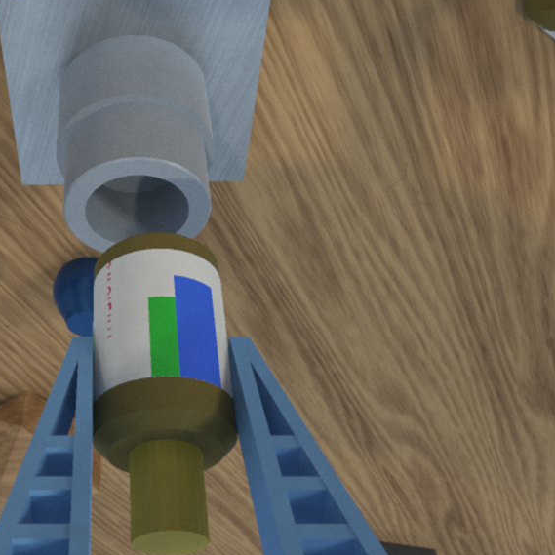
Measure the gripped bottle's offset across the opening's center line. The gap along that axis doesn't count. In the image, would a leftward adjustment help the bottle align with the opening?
Yes

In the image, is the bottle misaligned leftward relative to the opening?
No

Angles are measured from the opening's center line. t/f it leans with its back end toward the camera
false

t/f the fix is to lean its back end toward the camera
true

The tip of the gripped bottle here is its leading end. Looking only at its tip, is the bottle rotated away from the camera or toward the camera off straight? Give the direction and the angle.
Toward the camera, 2°

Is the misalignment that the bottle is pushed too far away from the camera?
No

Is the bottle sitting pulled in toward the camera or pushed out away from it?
Pulled in toward the camera, 17.0 mm.
